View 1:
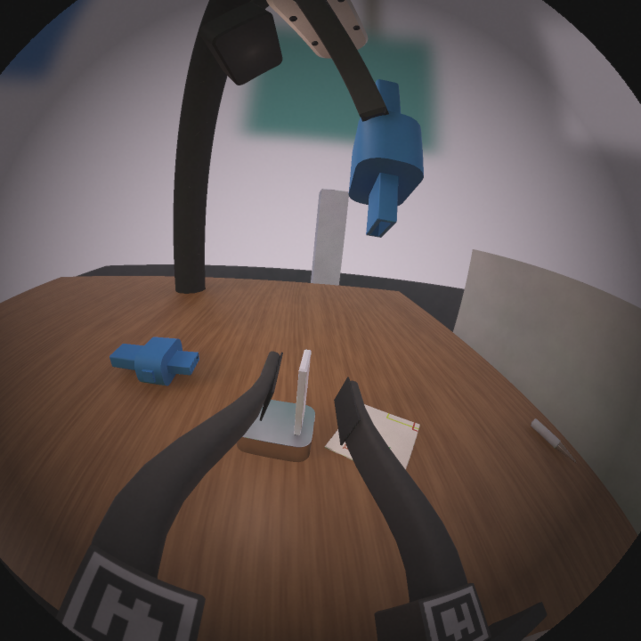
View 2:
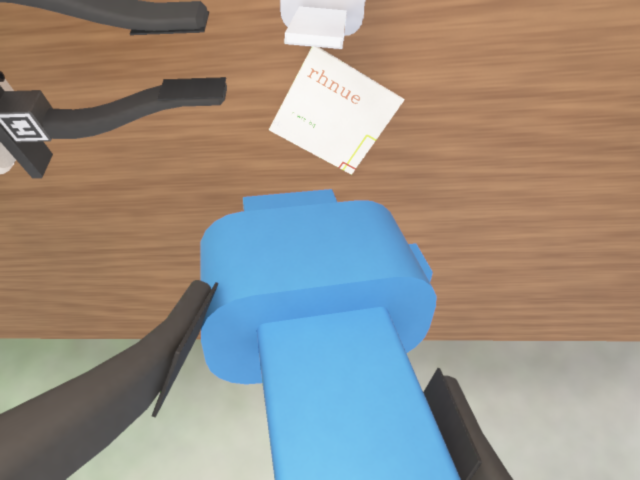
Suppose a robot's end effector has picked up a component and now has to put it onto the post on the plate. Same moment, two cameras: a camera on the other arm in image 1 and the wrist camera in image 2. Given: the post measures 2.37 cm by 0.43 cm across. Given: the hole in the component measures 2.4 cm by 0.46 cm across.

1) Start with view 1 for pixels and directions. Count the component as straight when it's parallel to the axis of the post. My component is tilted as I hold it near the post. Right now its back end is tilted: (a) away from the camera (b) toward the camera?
a
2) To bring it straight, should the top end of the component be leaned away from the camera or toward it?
Lean it 16 degrees toward the camera.
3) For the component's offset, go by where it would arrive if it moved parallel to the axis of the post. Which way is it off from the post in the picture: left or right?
Right
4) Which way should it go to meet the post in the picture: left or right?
Left
